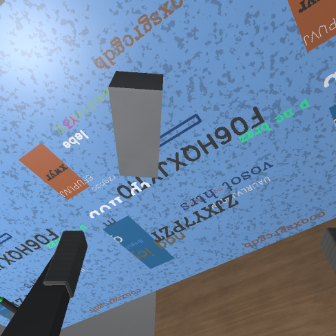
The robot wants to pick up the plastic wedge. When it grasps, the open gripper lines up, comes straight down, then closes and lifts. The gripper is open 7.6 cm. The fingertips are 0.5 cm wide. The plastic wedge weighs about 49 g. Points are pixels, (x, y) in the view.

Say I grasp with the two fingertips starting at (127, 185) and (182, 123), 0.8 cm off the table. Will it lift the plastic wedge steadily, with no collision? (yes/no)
no
